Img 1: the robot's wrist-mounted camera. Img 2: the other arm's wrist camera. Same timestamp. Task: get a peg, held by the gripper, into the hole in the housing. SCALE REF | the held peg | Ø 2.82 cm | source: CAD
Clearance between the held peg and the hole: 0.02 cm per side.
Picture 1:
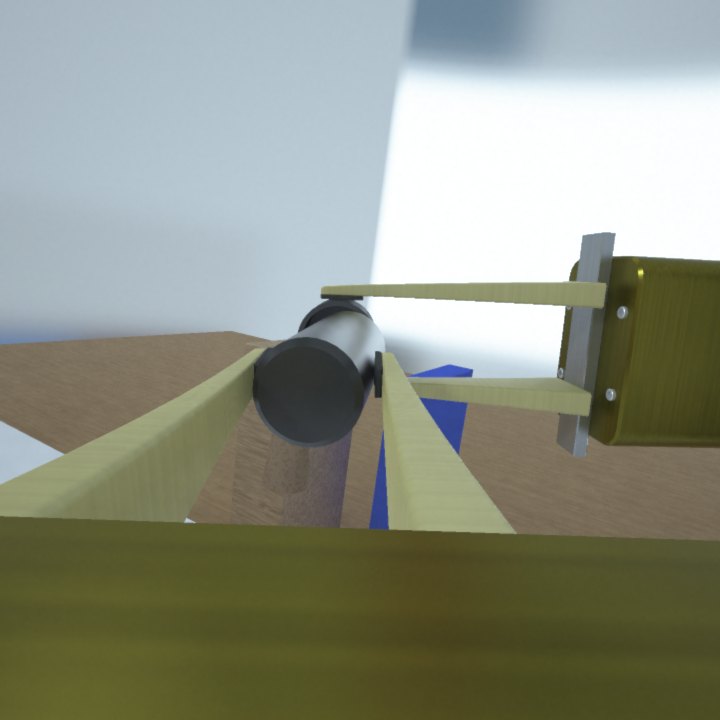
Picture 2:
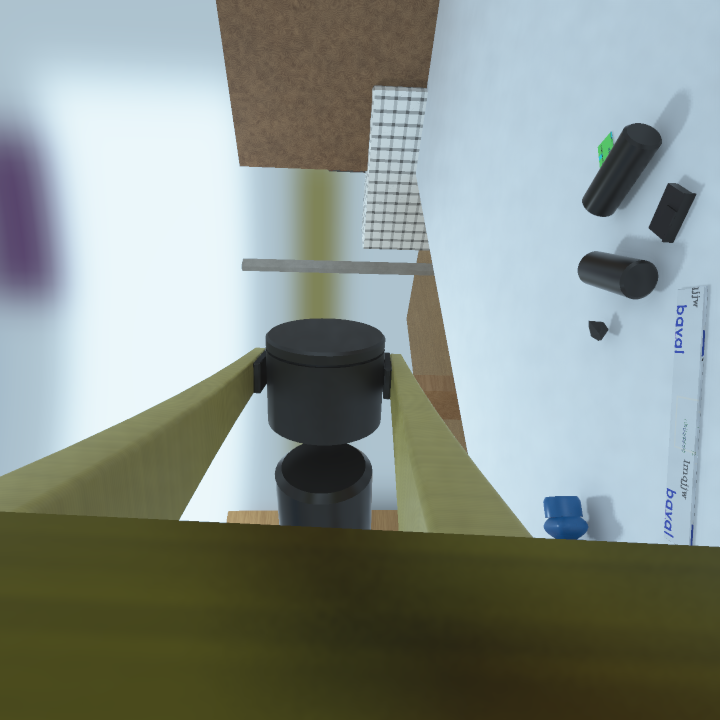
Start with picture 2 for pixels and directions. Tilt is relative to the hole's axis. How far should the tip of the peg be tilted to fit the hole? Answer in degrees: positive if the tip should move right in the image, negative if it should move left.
+2°

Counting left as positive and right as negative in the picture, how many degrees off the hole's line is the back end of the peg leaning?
-2°

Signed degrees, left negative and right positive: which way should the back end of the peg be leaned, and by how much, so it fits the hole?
-2°

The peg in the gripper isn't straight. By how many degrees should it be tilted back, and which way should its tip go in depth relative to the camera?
6°, tip away from the camera

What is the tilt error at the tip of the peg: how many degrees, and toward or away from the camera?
6° toward the camera

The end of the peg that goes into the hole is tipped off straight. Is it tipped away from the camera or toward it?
toward

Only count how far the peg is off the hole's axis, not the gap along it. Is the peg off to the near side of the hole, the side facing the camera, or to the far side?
near

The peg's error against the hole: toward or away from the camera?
Toward
